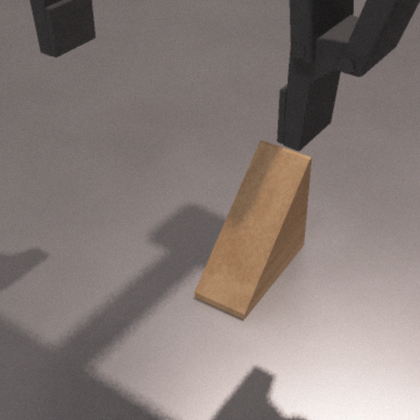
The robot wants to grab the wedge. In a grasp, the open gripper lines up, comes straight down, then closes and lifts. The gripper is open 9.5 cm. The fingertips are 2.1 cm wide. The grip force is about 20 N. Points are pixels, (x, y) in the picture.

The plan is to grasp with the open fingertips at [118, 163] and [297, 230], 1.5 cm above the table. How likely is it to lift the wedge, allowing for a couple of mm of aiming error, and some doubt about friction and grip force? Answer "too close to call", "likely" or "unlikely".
too close to call
